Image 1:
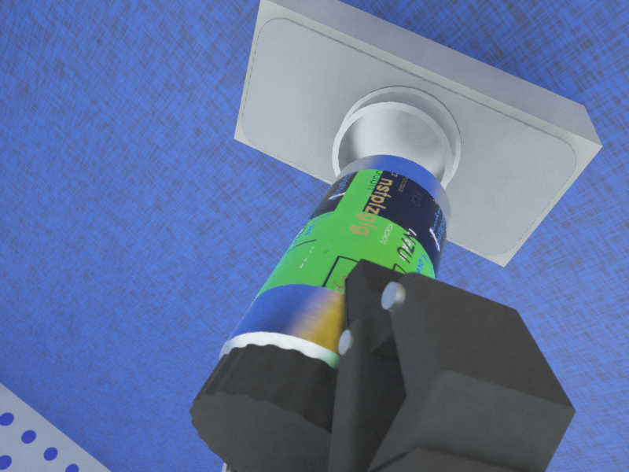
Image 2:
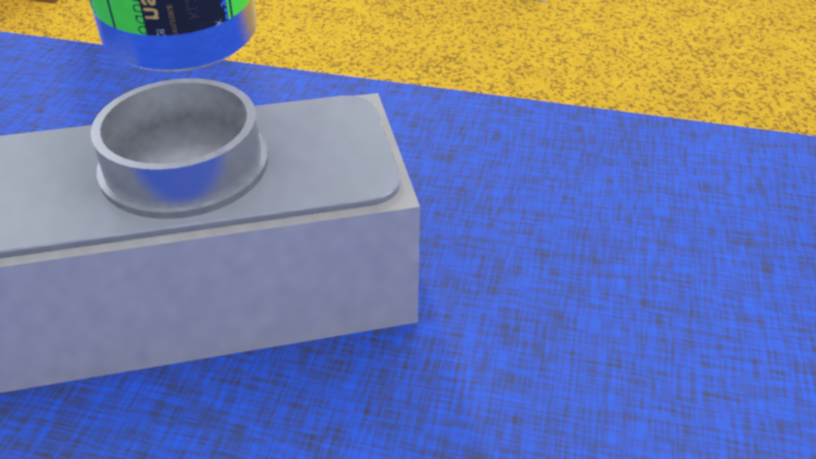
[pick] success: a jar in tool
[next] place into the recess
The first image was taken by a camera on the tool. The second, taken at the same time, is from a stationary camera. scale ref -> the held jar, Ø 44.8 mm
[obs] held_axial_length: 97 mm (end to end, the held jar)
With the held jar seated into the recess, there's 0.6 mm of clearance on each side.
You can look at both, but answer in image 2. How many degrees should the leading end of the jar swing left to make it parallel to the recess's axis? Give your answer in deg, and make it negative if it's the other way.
0

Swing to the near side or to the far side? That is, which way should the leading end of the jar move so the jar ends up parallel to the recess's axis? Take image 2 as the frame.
Near side

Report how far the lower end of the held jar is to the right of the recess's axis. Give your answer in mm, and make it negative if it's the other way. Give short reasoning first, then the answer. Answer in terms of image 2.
Leading end at (180, 31), recess at (174, 120)
Gap along the axis ≈ 31.1 mm
Pushed straight in, it lands at (199, 119)
Its miss has a component of 24.1 px right
Scale that way ≈ 3.21 px/mm
Offset = 24.1 / 3.21 = 7.5 mm
=> 7.5
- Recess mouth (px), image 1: (389, 163)
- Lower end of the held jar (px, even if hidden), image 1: (389, 207)
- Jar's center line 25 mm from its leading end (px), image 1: (370, 248)
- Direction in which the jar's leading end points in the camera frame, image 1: [0.36, -0.59, 0.72]
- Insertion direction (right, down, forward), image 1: [0.35, -0.53, 0.77]
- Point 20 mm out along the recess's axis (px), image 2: (161, 65)
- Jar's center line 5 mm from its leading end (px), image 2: (177, 16)
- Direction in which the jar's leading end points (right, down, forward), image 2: [-0.03, 0.69, 0.72]
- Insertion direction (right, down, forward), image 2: [0.00, 0.75, 0.67]
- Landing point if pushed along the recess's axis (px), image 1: (404, 173)
